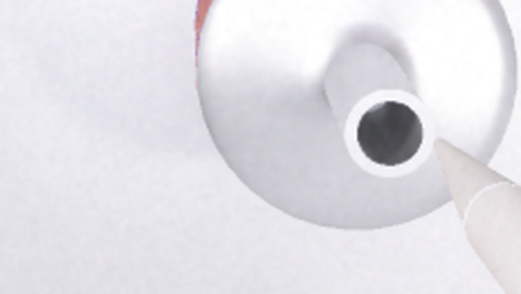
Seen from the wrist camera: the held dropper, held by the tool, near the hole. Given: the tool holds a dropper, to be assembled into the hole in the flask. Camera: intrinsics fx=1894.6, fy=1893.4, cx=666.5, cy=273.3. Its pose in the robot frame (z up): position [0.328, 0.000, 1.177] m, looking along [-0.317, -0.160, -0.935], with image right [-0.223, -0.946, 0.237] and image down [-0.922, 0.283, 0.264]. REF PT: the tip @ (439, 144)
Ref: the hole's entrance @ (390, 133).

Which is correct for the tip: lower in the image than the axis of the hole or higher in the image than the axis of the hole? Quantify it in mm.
2.0 mm higher

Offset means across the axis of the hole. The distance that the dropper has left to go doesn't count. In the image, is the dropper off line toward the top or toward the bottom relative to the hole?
Toward the top

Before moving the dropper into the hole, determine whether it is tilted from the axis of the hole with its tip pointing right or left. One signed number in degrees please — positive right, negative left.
-2.6

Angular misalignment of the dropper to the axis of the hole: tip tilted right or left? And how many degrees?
2.6 deg left

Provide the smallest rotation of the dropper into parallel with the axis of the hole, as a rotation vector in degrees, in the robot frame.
[-2, 1, 0]

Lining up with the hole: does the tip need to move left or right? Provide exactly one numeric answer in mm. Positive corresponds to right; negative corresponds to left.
-4.2

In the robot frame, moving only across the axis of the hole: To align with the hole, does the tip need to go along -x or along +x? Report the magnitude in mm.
1.0 mm -x

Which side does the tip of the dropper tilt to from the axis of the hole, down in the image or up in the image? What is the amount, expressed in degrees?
0.5 deg up

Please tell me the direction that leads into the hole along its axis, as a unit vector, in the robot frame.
[0.00, 0.00, -1.00]

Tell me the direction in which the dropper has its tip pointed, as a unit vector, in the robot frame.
[0.02, 0.04, -1.00]

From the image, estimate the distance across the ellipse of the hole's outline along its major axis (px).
67

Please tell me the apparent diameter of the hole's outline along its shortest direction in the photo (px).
64

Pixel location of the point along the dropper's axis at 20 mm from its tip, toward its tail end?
(470, 182)

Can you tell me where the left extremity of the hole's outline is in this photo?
(356, 135)

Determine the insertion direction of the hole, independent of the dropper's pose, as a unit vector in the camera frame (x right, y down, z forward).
[-0.24, -0.26, 0.93]

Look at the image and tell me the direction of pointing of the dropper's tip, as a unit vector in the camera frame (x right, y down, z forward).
[-0.28, -0.27, 0.92]

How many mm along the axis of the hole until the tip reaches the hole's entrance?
Can't tell exactly when looking along the axis: probably 1 to 26 mm. A look from the side would help.

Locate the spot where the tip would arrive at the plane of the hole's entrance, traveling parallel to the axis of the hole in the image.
(422, 116)

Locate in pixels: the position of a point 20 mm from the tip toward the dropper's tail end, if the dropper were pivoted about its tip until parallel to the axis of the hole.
(462, 181)

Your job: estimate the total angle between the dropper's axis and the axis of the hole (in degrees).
2.6
